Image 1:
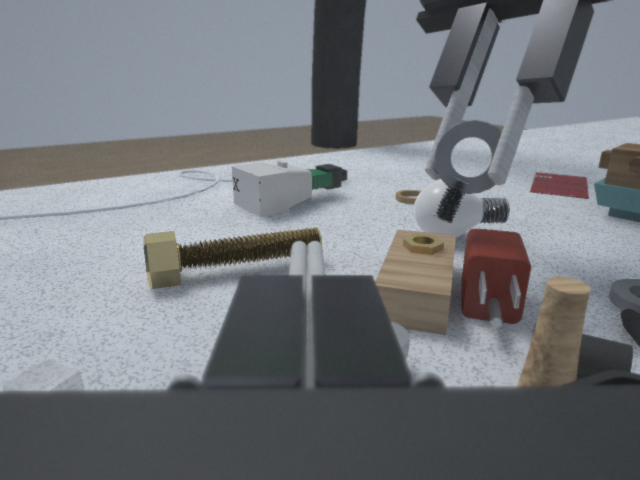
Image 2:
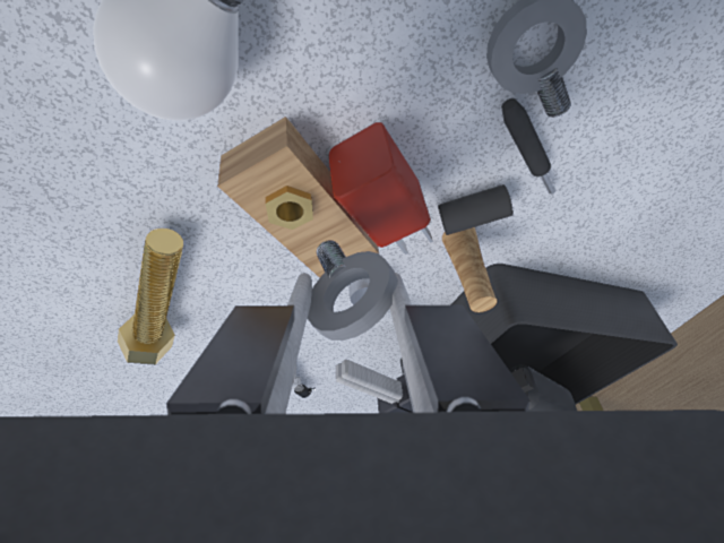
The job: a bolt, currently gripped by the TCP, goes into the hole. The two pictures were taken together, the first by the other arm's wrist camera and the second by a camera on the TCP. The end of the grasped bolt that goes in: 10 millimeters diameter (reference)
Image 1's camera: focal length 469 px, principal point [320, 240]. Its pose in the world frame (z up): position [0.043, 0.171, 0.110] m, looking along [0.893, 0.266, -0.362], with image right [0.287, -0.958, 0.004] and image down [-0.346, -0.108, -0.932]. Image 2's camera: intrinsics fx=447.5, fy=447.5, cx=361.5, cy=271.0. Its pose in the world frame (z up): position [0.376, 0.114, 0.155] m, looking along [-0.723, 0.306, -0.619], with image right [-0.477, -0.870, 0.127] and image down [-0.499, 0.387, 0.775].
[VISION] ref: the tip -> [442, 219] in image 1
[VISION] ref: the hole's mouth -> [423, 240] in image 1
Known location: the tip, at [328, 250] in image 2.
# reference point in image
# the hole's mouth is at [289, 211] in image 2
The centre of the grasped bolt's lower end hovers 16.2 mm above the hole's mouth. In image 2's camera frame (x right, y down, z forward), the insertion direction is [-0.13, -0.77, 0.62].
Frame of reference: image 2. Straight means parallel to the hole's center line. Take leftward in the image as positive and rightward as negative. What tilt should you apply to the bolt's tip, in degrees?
-10°
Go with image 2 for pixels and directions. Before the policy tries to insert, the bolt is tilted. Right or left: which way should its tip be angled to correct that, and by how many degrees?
Right, 10 degrees
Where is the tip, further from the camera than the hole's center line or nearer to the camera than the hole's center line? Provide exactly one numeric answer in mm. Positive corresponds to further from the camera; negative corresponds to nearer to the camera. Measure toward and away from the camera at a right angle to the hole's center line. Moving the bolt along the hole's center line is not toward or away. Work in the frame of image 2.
6.4
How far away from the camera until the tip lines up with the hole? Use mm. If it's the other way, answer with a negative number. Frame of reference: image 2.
-6.4
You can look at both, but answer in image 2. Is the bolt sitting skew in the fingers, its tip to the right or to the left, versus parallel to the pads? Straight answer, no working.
Left
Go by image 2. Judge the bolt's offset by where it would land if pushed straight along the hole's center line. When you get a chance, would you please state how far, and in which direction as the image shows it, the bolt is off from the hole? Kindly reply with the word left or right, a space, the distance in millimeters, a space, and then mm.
right 13.8 mm
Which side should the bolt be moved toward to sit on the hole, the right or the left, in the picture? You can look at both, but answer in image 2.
left
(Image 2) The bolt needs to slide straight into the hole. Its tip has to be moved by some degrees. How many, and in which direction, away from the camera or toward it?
19 degrees, toward the camera.
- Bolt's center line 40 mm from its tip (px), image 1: [480, 138]
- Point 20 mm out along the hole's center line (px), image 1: [426, 202]
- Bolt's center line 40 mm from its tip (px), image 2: [359, 310]
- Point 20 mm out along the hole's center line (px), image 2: [291, 249]
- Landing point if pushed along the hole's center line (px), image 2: [325, 221]
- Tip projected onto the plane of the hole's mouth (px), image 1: [439, 251]
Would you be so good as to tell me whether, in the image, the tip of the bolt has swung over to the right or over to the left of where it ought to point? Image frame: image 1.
It has swung 19° over to the left.
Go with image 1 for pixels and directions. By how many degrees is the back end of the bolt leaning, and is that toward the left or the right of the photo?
19°, toward the right.
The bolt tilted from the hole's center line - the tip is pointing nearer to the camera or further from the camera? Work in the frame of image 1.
Nearer
